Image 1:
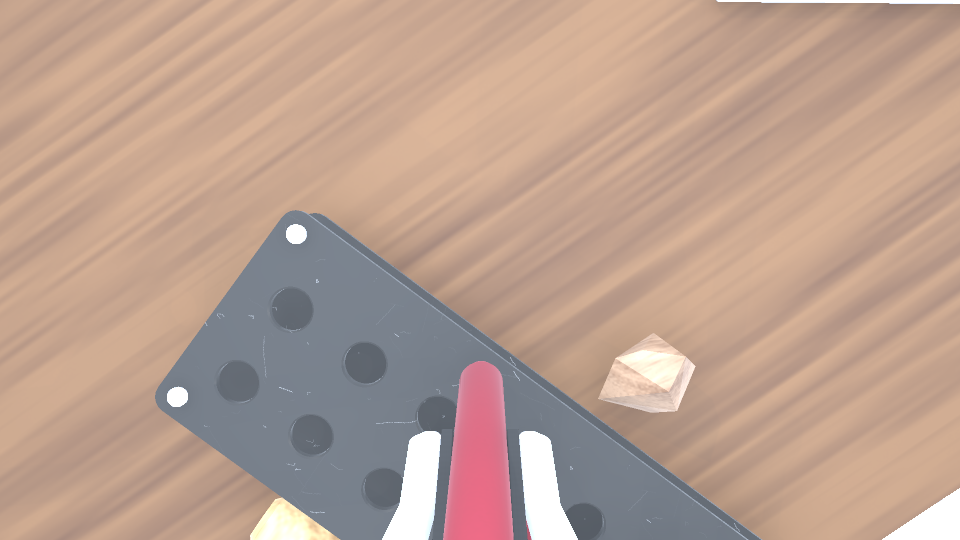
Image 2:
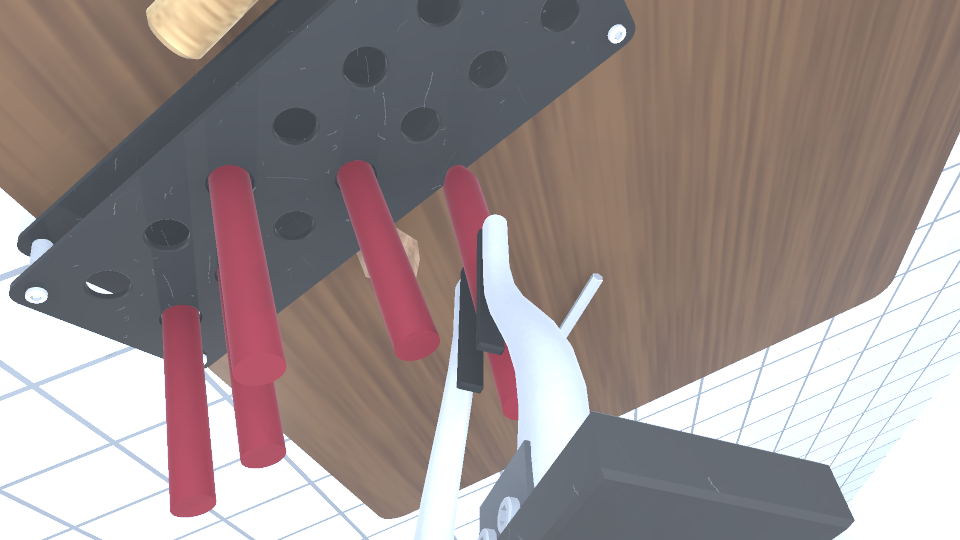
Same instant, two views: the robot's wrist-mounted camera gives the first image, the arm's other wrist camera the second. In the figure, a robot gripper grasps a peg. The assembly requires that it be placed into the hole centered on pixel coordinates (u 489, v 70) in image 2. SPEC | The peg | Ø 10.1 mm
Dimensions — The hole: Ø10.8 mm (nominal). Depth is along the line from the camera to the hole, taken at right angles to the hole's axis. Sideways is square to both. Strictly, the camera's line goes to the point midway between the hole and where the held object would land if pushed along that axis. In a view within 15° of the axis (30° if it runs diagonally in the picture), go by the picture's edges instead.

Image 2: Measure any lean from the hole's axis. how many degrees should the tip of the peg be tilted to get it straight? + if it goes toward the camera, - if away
+7°
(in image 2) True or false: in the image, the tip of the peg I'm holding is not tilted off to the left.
True
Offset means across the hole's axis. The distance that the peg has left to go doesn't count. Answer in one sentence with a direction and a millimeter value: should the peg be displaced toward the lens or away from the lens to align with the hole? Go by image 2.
It should be displaced 20 mm toward the lens.
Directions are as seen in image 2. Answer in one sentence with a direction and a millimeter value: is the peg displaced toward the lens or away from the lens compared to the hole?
It is displaced 20 mm away from the lens.
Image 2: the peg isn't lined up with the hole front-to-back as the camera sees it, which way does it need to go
forward, toward the camera
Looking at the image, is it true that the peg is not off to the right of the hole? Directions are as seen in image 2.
Yes
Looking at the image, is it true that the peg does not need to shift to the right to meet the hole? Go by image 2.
No
